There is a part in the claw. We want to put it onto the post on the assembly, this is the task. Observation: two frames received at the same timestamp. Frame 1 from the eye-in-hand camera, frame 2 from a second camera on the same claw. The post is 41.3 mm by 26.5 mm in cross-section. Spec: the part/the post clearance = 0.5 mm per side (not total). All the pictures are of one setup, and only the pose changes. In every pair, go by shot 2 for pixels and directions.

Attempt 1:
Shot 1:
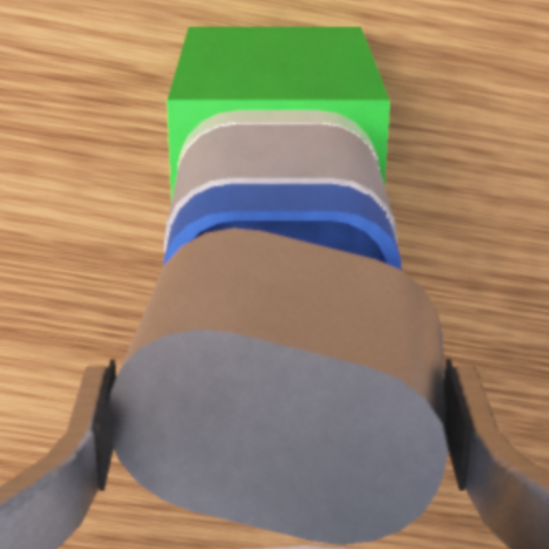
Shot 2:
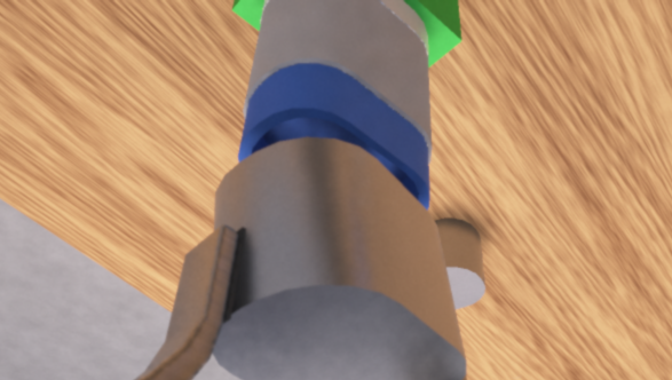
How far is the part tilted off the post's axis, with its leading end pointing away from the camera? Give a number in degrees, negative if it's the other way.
-2

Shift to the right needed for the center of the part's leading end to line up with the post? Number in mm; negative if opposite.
0

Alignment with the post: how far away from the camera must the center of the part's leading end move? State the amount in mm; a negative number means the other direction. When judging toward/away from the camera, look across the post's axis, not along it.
2

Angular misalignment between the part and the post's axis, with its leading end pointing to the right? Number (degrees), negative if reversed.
-8

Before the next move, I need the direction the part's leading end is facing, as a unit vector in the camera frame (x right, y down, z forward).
[-0.04, -0.81, 0.59]

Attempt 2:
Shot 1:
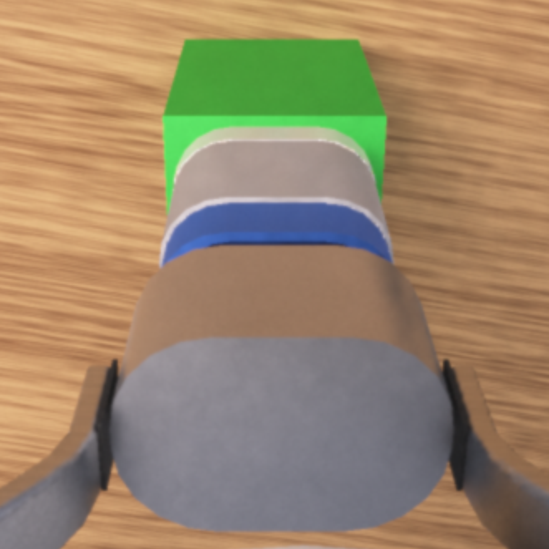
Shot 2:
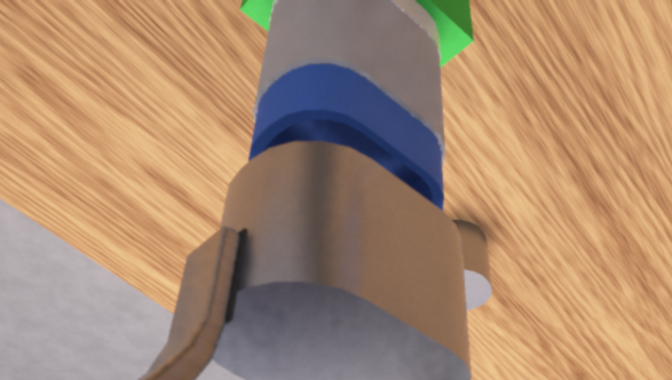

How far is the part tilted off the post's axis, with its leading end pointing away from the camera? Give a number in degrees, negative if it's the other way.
0

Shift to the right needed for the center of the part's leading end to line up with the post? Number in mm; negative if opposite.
0

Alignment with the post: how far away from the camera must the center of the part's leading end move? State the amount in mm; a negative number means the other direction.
0

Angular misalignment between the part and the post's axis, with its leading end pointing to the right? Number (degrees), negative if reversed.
0

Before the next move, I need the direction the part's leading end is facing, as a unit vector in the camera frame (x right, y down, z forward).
[0.09, -0.79, 0.61]

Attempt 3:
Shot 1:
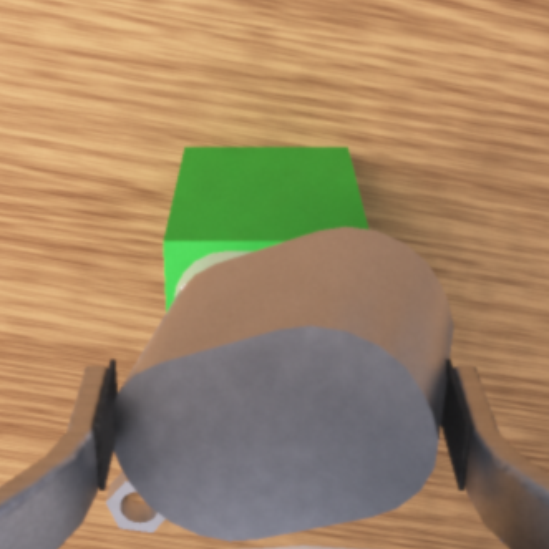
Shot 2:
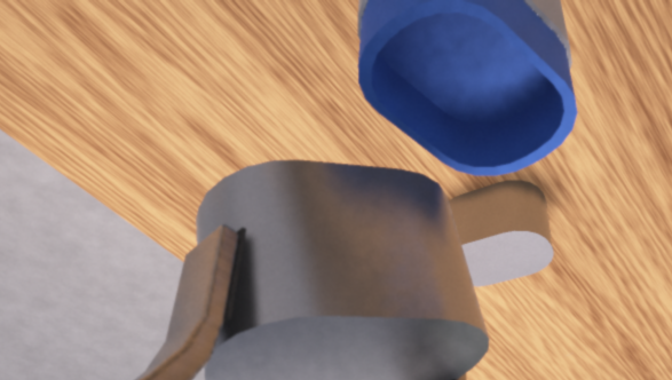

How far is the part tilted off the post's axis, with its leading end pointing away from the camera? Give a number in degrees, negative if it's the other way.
-6

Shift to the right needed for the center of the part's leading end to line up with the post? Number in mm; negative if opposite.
25

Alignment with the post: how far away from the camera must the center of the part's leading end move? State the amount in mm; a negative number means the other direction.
-16

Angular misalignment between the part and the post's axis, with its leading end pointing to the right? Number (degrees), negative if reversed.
-12

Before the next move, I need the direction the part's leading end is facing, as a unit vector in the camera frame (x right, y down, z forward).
[-0.12, -0.84, 0.52]

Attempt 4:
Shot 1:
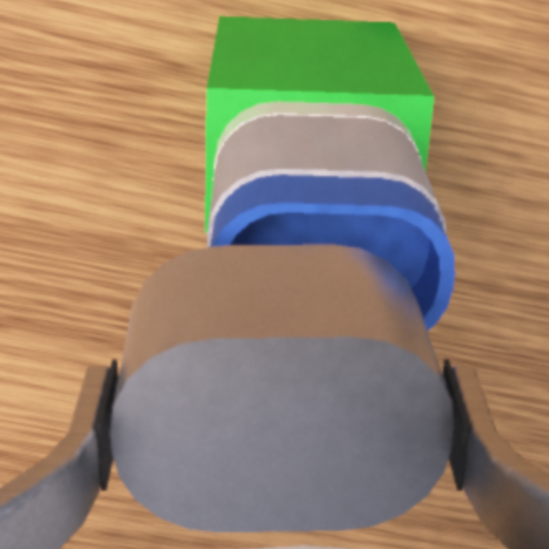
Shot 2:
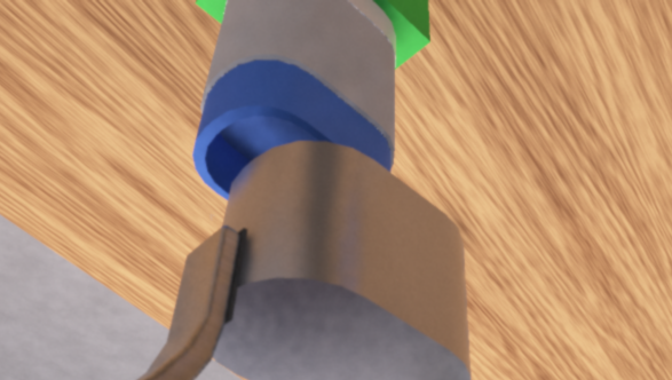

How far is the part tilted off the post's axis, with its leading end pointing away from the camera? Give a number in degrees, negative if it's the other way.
1

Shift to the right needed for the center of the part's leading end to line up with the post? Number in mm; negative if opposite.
-11

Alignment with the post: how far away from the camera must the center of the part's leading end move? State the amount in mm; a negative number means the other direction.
-1

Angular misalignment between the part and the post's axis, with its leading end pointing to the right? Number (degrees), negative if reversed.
1

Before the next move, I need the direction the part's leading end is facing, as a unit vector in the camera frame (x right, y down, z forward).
[0.11, -0.78, 0.62]

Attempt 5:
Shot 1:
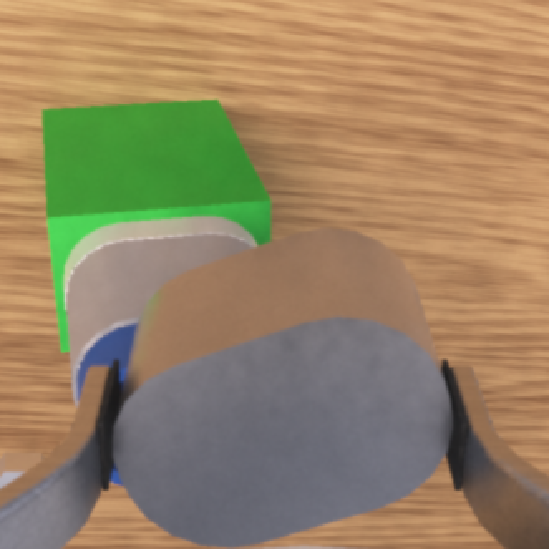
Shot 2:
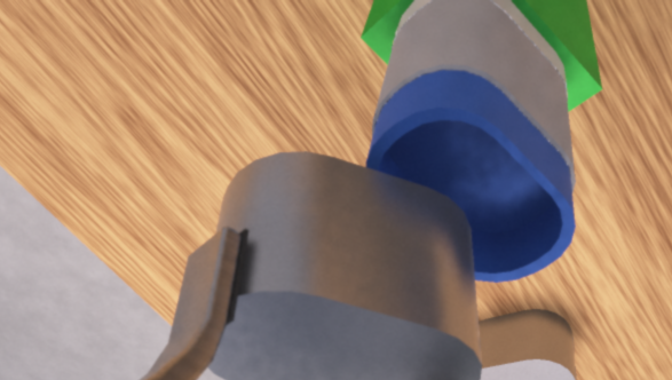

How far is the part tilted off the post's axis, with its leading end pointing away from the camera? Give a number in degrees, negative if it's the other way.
-9

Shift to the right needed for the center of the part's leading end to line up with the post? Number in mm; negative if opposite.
21

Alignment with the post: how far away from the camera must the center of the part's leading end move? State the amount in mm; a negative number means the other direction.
-7

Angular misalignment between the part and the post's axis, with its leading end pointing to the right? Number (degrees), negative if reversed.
-8

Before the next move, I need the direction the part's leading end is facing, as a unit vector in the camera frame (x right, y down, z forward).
[0.09, -0.79, 0.61]

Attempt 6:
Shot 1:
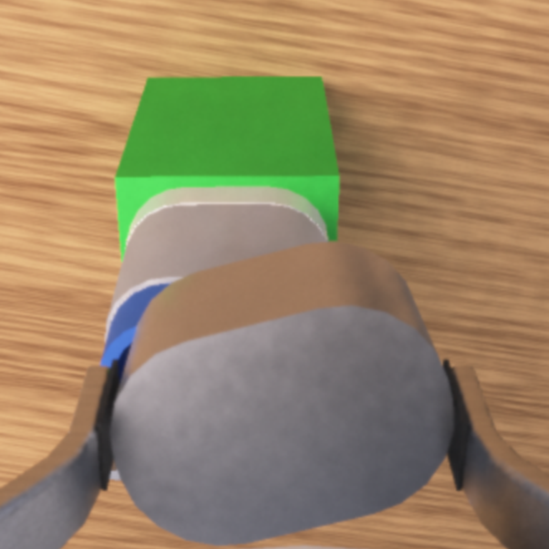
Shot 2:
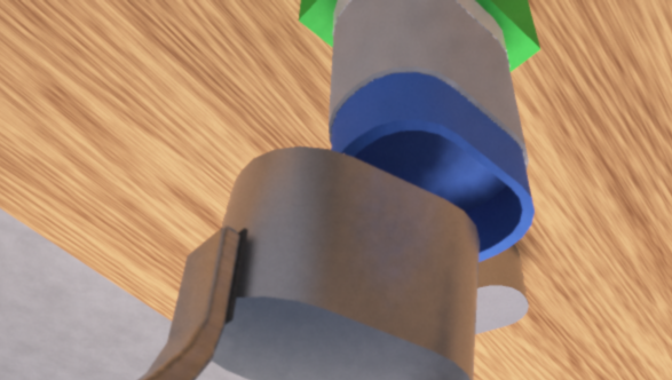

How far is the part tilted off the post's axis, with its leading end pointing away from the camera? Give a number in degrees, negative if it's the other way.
-6

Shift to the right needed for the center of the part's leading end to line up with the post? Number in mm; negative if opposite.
15

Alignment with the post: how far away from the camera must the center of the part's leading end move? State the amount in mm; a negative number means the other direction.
0

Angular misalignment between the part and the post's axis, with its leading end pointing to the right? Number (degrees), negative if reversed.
7

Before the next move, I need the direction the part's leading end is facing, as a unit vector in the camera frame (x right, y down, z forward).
[0.18, -0.83, 0.53]
